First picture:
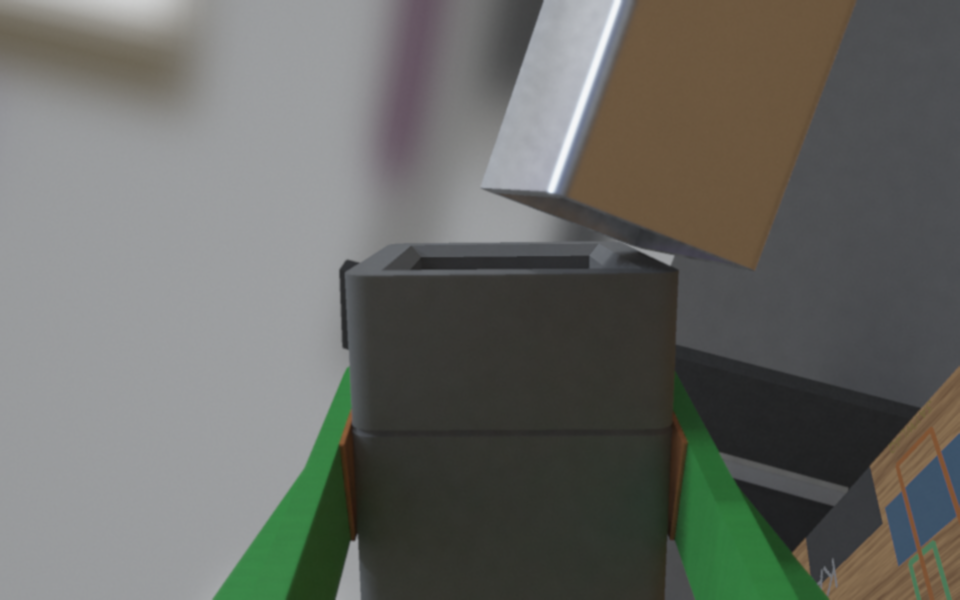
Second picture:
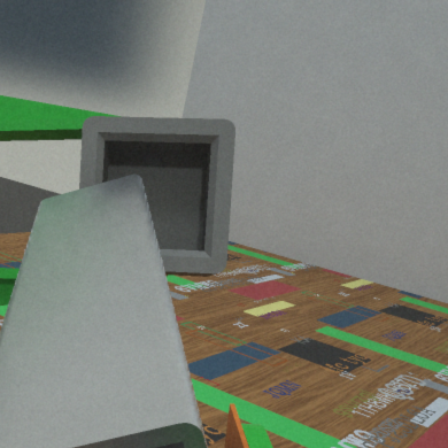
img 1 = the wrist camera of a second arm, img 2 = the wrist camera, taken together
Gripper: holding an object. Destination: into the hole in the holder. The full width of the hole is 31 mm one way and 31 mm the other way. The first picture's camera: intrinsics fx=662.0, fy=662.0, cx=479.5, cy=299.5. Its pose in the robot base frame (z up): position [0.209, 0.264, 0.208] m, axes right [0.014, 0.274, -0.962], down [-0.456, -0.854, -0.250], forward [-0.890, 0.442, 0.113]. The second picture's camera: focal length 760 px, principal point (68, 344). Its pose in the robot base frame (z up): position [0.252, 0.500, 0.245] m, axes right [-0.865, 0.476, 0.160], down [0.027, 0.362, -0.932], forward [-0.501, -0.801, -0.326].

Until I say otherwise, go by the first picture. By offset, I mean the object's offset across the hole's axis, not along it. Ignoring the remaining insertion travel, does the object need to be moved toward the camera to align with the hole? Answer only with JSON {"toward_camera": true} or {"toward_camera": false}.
{"toward_camera": false}
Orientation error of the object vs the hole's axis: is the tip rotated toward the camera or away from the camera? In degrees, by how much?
Toward, 8°
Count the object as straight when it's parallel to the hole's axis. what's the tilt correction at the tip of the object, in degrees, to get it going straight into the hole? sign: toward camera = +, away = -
-8°
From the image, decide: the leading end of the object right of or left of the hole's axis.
Right
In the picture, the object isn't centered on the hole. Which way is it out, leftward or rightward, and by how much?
Rightward, 14 mm
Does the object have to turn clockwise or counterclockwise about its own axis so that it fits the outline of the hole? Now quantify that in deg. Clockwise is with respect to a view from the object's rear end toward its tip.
Clockwise, 17°
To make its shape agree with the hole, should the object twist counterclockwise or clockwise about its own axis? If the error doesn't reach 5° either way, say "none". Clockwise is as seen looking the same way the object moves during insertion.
Clockwise
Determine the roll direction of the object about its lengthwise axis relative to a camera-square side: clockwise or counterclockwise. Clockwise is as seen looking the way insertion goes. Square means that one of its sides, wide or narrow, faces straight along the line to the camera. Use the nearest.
Counterclockwise
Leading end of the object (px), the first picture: (605, 225)
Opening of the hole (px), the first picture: (507, 254)
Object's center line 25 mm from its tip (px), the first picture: (668, 50)
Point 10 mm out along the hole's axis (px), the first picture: (507, 191)
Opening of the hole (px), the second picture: (154, 194)
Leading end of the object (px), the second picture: (102, 236)
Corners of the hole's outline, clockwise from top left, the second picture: (104, 139), (211, 142), (204, 250), (98, 245)
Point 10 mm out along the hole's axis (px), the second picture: (153, 190)
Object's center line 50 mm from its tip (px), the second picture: (102, 297)
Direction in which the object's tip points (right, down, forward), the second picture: [0.04, -0.41, 0.91]
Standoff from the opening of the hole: 5 mm
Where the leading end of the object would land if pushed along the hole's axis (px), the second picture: (103, 238)
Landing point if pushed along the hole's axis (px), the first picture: (604, 265)
